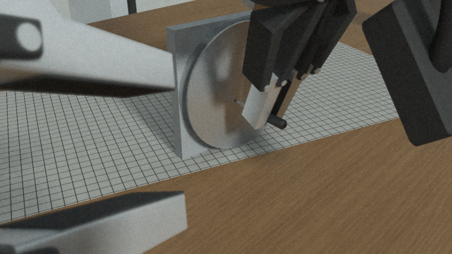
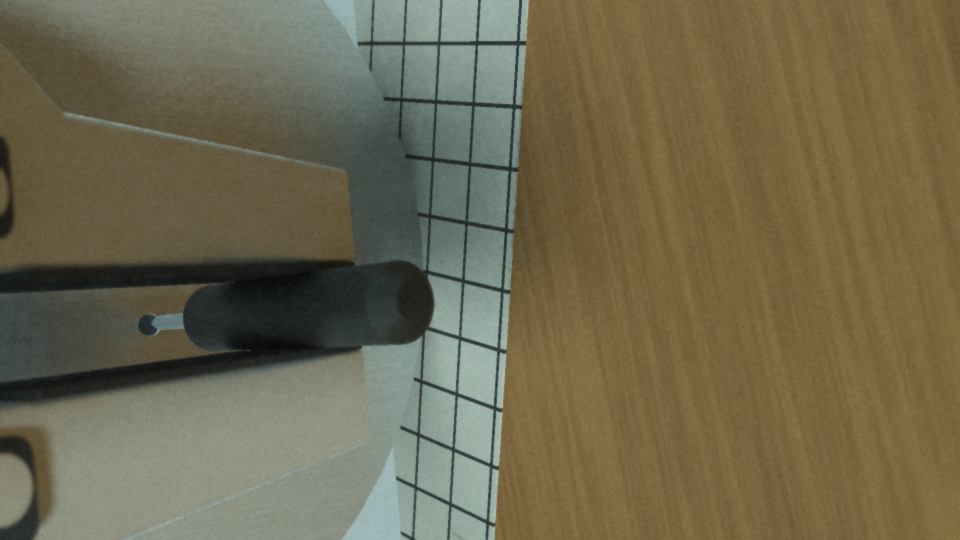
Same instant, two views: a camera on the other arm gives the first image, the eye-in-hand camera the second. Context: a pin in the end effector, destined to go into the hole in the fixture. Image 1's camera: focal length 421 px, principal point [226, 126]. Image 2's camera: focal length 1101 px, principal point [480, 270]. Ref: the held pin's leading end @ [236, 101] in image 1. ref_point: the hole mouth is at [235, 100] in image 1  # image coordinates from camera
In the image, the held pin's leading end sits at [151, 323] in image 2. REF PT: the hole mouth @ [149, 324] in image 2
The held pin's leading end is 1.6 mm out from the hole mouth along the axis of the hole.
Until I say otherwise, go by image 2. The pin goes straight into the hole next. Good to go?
Yes. It's lined up and straight, so guide it straight in.
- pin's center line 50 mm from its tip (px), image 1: [279, 123]
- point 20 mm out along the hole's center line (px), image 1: [251, 109]
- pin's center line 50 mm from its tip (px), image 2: [378, 304]
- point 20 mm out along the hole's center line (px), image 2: [223, 318]
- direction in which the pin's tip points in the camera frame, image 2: [-0.65, 0.07, 0.76]
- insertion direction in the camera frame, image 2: [-0.65, 0.08, 0.75]
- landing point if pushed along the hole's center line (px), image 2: [146, 323]
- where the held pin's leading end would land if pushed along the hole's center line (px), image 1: [235, 100]
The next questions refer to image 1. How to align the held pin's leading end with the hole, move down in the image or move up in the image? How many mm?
down, 0.4 mm
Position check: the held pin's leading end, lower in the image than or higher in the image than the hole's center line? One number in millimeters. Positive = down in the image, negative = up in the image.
-0.4
